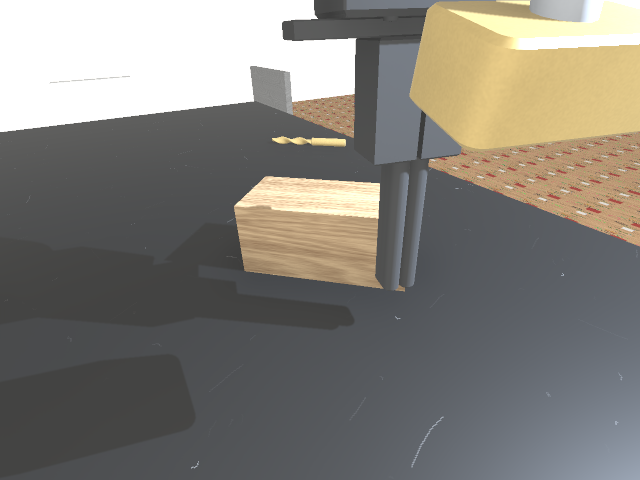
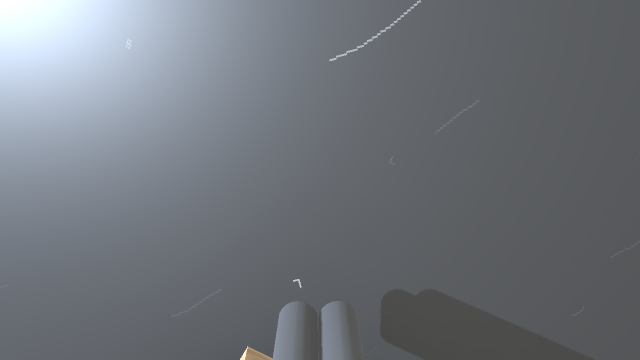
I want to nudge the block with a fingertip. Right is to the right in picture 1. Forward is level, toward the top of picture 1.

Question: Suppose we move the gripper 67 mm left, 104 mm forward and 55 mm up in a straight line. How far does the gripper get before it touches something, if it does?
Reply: About 34 mm
